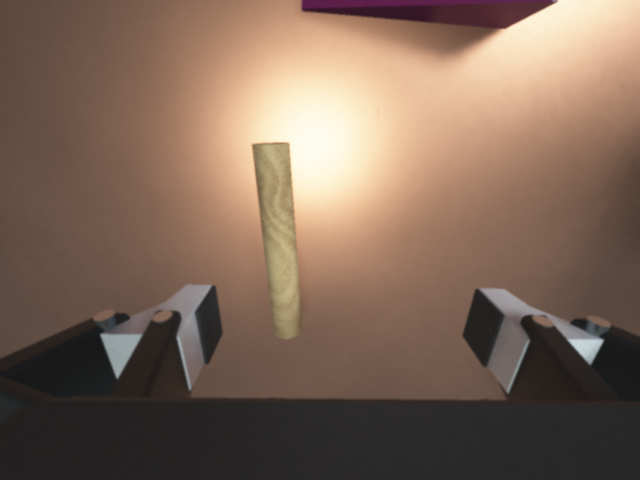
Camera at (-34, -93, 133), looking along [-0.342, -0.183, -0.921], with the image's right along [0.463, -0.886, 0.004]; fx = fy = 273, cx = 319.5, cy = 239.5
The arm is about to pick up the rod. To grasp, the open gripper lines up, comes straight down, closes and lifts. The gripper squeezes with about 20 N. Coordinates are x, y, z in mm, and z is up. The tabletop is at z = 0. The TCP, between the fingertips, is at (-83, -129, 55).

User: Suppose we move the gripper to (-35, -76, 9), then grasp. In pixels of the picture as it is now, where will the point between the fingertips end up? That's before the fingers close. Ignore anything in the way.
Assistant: (279, 106)

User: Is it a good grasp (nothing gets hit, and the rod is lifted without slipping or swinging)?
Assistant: No

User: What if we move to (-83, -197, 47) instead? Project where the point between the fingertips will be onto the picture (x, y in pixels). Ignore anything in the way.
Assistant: (483, 360)

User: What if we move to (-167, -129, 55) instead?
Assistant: (253, 446)

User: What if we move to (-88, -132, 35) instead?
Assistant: (341, 292)
